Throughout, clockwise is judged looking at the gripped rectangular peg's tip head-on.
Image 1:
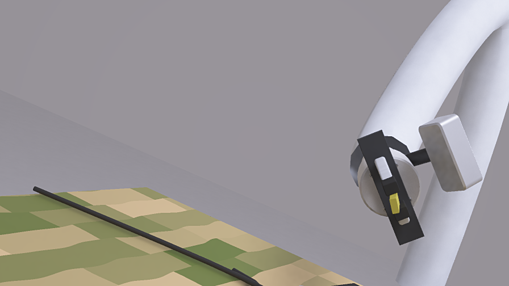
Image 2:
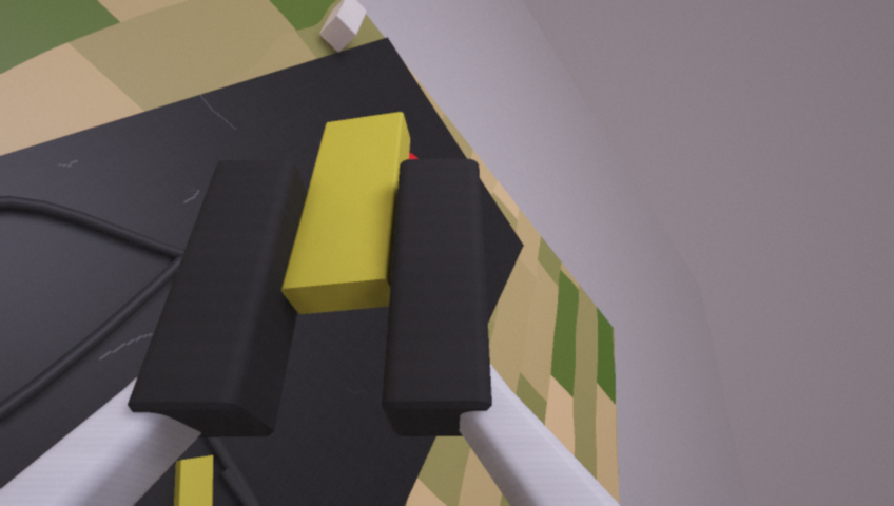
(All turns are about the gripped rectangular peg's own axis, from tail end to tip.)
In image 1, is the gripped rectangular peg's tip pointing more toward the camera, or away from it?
toward

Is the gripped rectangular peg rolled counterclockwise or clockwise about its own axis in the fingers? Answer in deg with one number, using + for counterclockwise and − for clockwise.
-9

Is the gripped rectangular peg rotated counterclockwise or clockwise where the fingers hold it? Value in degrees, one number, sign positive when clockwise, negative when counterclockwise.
9
